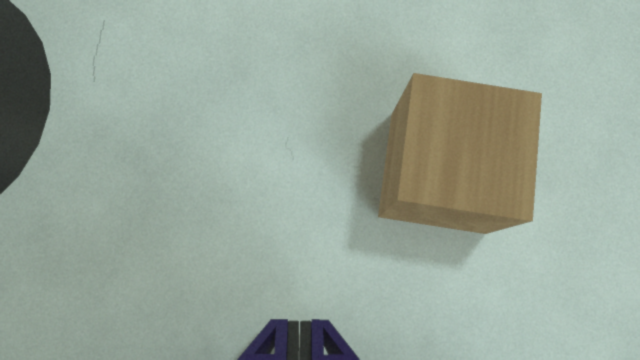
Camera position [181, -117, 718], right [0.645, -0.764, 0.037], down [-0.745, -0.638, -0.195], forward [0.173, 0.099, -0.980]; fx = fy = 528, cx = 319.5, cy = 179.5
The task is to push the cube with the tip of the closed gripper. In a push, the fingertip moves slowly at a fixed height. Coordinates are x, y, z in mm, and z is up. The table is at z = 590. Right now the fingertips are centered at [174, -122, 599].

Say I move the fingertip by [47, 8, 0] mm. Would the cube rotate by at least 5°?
Yes
